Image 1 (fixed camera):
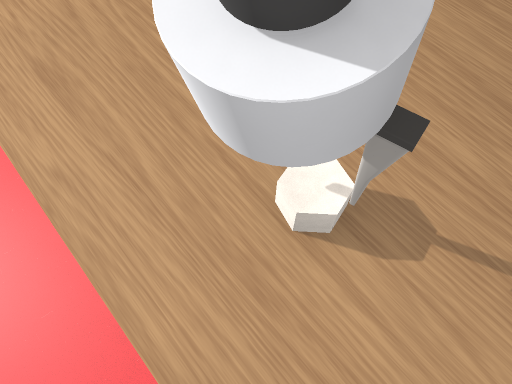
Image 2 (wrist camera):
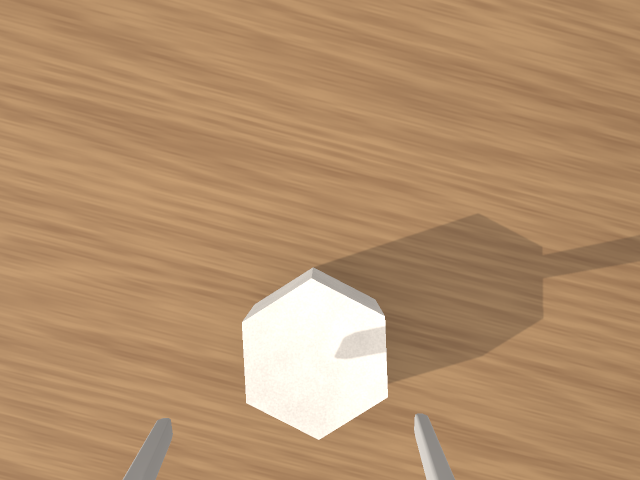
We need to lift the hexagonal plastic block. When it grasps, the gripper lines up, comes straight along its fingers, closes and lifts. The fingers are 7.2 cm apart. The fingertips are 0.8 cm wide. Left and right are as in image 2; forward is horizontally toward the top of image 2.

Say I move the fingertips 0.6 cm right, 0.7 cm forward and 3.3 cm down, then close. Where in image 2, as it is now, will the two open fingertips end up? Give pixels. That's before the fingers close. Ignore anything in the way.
[215, 367] and [414, 364]

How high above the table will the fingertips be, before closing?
2.3 cm

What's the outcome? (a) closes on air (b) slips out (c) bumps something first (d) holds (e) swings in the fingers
d

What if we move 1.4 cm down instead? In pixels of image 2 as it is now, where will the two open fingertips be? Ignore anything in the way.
[184, 407] and [405, 403]
